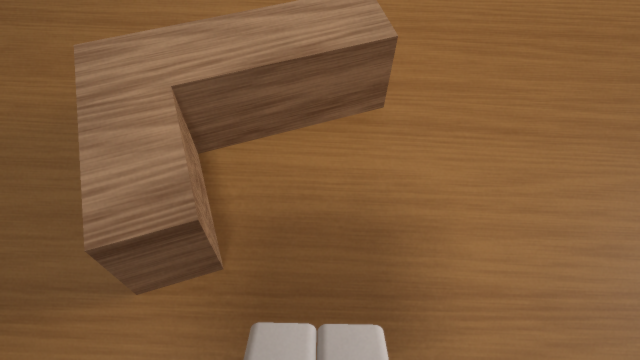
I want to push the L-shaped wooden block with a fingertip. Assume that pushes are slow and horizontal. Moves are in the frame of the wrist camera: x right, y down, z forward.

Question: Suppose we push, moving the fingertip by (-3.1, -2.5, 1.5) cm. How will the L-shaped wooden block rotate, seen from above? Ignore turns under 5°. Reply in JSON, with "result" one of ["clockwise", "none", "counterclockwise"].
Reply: {"result": "clockwise"}

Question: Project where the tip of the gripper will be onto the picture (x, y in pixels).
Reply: (180, 217)
